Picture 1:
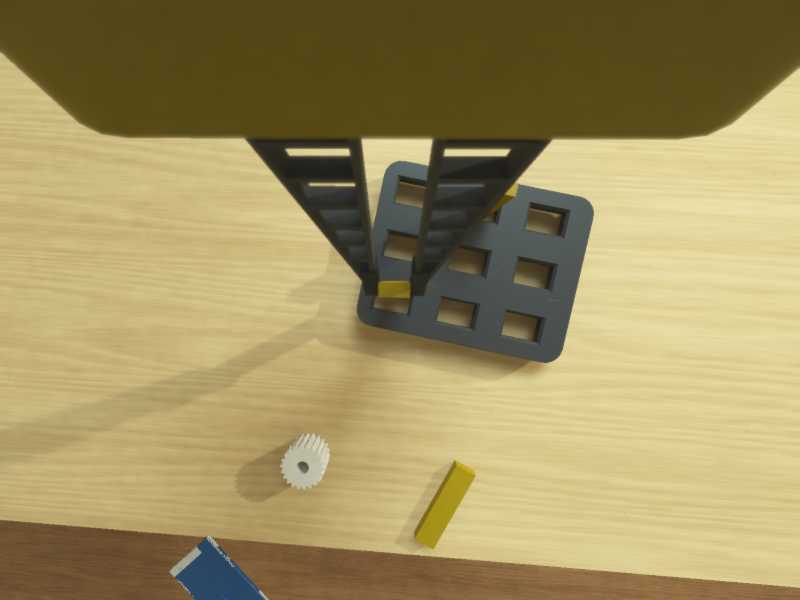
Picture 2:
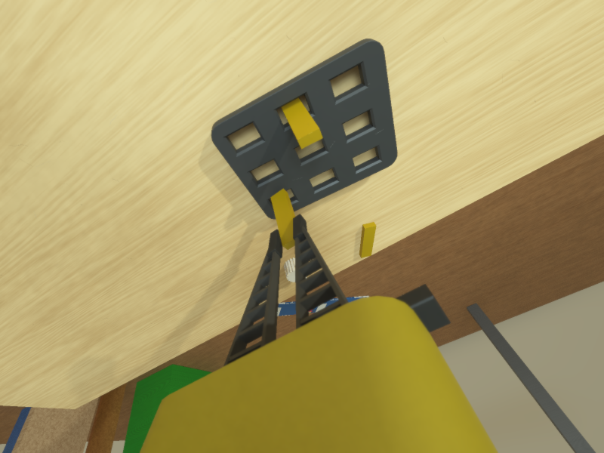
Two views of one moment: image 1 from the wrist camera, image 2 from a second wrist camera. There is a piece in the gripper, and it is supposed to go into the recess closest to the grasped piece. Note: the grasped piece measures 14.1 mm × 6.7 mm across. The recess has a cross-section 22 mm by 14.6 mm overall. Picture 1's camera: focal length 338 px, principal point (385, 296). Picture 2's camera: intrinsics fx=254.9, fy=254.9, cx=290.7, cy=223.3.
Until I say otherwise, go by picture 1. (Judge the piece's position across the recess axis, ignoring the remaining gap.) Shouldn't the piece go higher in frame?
No
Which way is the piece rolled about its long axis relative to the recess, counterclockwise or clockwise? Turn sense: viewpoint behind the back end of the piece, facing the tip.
Counterclockwise
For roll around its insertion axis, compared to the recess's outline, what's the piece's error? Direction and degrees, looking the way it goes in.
Counterclockwise 11°
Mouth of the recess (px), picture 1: (392, 300)
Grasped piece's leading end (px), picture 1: (395, 286)
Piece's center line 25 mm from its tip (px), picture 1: (395, 287)
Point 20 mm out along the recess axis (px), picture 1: (392, 301)
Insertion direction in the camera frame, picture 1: [0.03, -0.03, 1.00]
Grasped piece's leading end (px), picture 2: (279, 195)
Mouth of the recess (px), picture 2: (282, 200)
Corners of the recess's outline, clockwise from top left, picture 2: (268, 200), (290, 189), (296, 200), (275, 211)
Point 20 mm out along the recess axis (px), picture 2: (287, 215)
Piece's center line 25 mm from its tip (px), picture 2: (284, 214)
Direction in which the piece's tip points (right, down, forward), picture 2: [-0.21, -0.70, 0.69]
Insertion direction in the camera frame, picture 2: [-0.20, -0.68, 0.71]
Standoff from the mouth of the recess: 1.4 mm
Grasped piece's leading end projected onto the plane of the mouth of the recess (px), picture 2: (278, 194)
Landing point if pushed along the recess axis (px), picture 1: (395, 286)
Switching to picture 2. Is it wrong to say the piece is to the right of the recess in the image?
Yes
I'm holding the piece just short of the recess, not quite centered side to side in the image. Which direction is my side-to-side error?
Leftward.
